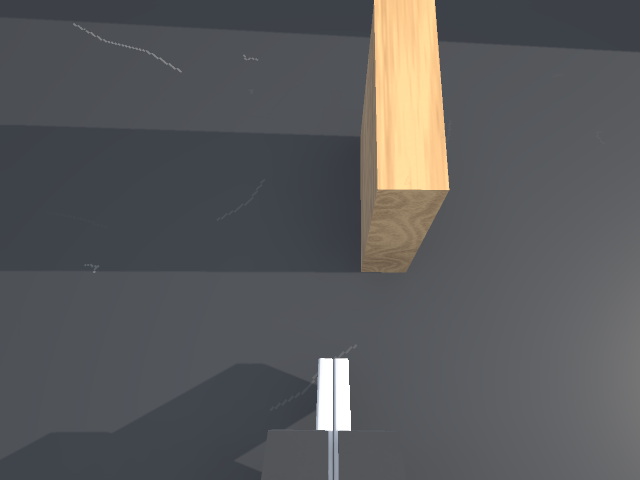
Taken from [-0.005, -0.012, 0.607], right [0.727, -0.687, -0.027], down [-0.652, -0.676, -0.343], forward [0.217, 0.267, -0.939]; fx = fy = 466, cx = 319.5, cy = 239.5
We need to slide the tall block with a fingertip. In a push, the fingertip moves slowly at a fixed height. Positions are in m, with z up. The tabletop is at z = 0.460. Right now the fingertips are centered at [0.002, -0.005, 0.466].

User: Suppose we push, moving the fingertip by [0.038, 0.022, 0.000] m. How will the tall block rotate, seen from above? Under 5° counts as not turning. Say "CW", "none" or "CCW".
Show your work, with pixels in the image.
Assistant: The push goes from [333, 376] to [370, 241].
In the image, it goes mostly up.
The center of mass is at [392, 156]. Projected to the push's height, it's at [383, 193].
The push's line passes through the center of mass.
Pushing up, through the center of mass, slides it with almost no turn.
Answer: none
